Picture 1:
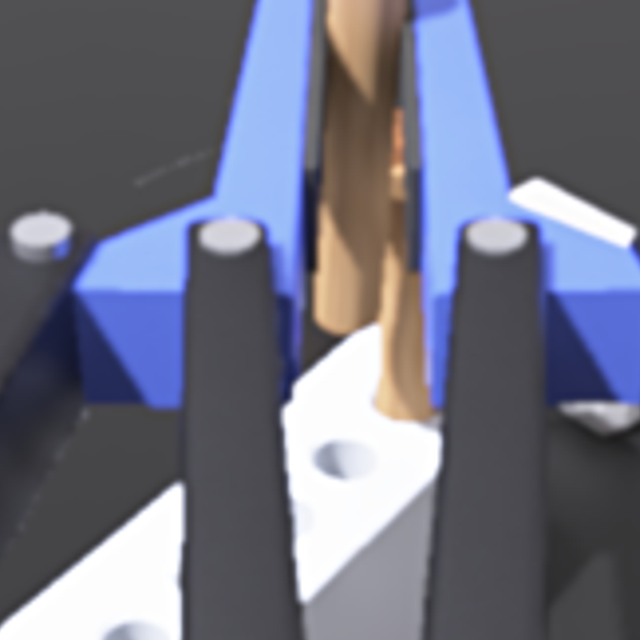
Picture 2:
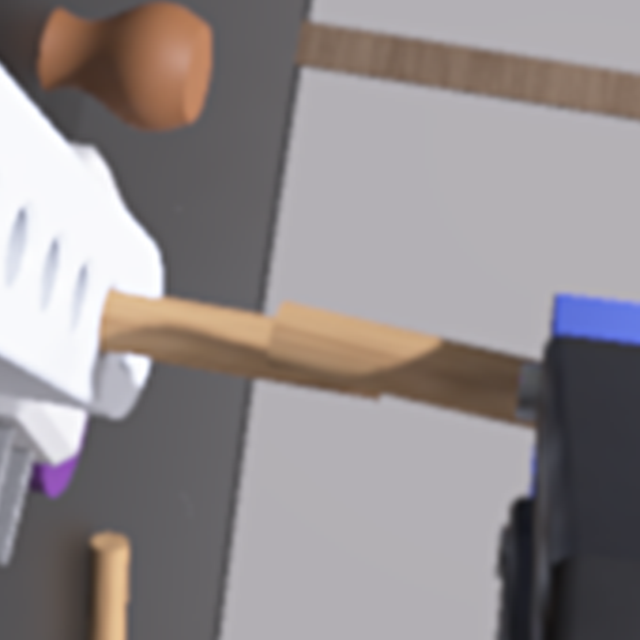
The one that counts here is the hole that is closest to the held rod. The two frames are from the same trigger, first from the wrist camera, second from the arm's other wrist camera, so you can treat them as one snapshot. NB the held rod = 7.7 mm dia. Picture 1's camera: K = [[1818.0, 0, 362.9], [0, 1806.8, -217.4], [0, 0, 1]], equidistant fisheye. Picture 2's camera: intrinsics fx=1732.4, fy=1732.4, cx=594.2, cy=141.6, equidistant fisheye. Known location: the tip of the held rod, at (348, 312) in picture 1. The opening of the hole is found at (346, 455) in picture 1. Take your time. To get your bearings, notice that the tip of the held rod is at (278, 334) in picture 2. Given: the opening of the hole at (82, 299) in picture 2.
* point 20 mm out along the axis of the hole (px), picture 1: (348, 331)
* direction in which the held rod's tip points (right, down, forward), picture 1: [-0.05, 0.90, 0.44]
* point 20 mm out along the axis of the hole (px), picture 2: (253, 330)
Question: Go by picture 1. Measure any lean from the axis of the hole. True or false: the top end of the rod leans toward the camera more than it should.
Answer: True
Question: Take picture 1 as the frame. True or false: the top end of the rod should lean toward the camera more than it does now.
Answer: False
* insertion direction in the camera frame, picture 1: [-0.02, 0.93, 0.37]
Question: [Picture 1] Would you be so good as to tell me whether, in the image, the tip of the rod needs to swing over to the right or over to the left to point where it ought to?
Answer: It needs to swing 2° over to the right.
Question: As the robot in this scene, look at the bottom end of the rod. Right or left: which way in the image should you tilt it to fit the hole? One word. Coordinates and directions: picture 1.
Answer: right
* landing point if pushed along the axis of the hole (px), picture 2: (83, 299)
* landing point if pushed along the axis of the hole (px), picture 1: (346, 454)
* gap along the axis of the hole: 22.8 mm
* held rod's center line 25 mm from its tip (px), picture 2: (496, 385)
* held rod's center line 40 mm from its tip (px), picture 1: (365, 27)
